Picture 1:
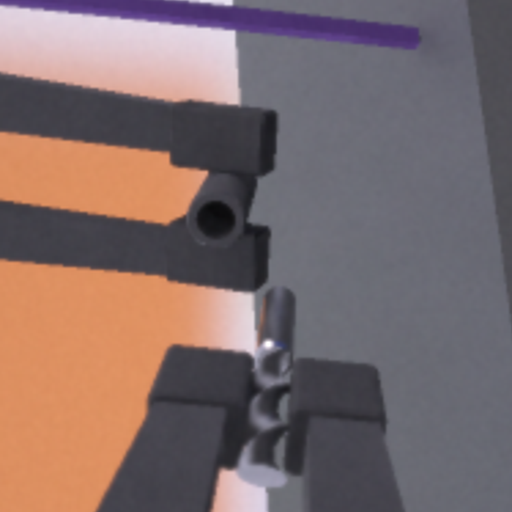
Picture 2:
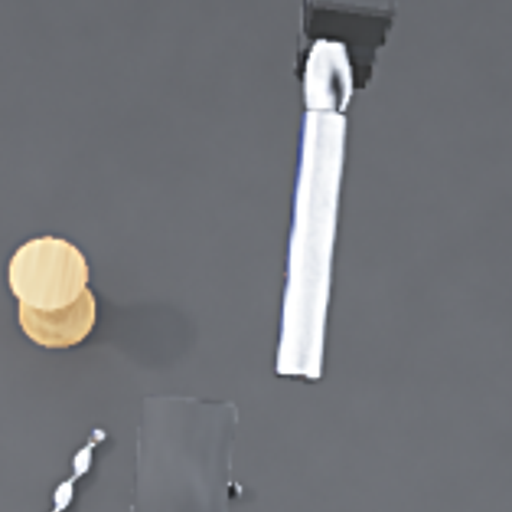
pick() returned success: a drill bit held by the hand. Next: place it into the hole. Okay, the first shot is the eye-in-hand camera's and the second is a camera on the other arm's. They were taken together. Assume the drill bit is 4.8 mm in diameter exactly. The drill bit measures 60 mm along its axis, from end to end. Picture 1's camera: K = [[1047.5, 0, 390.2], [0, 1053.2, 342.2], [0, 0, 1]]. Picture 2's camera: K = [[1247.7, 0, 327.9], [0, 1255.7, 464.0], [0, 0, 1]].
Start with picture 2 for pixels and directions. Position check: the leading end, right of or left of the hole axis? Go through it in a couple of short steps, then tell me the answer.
Leading end at (297, 379), hole at (190, 398)
Gap along the axis ≈ 3.3 mm
Pushed straight in, it lands at (293, 412)
Its miss has a component of 104.2 px right
Scale that way ≈ 10.33 px/mm
Offset = 104.2 / 10.33 = 10.1 mm
So: right
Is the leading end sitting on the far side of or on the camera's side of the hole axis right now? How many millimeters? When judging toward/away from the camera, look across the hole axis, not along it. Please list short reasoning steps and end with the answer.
Picture 2: leading end at (297, 379), hole at (190, 398)
Picture 1: leading end at (279, 301), hole at (216, 220)
Let g be the gap along the axis, d the offset away from picture 2's camera, and s the offset to the right in picture 2
s ≈ 10.1 mm
In picture 2 it looks 3.0 mm out along the axis: 1.0 g - 0.03 d = 3.0
In picture 1 it looks 13.1 mm across the axis (right is positive): 0.95 d + 0.3 s = 13.1
Solving: g = 3.3 mm, d = 10.6 mm
So: 10.6 mm to the far side
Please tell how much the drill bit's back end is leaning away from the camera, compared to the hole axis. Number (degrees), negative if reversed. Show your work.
Leading end at (297, 379)
30 mm back along its center line: (327, 82)
If it were straight, that would be at (327, 82)
The difference has a component of 0.0 px away from the camera
At about 2.9 px/mm, that's 0.0 / 2.9 = 0.0 mm
Its back end leans asin(0.0 / 30) = 0° that way
So: 0
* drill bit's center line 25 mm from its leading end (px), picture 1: (274, 356)
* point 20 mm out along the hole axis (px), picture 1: (202, 251)
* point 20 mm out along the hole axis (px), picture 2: (212, 181)
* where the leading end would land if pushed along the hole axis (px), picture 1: (280, 295)
